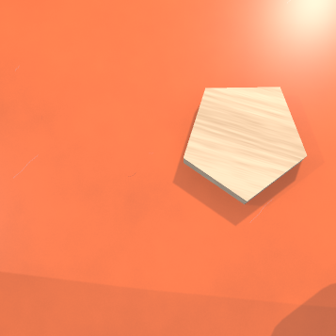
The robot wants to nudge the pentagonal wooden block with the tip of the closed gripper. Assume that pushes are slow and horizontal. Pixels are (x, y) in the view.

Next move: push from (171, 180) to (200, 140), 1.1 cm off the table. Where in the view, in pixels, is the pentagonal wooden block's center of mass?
(243, 140)

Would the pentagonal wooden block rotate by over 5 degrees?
Yes.
